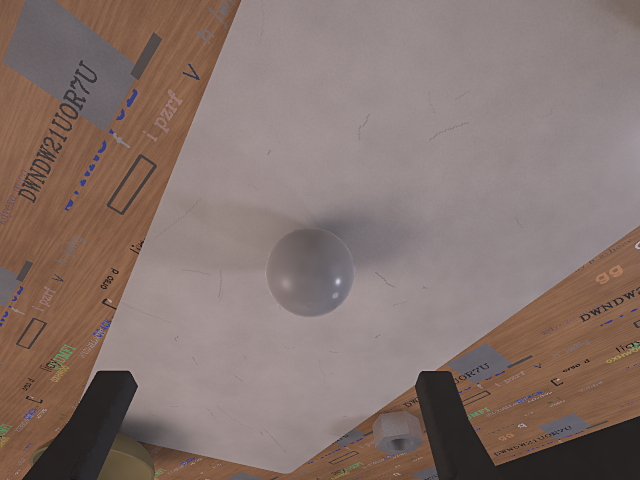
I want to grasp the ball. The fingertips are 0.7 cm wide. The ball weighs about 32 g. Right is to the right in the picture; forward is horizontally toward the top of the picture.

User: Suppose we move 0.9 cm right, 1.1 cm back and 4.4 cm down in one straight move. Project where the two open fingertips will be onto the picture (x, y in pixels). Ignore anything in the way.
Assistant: (203, 302) and (407, 303)

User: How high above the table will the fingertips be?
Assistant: 4.8 cm

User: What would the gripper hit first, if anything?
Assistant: Nothing

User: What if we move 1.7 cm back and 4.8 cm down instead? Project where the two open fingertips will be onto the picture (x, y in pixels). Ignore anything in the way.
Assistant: (189, 306) and (386, 308)

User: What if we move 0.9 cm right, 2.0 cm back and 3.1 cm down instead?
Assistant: (201, 338) and (412, 339)
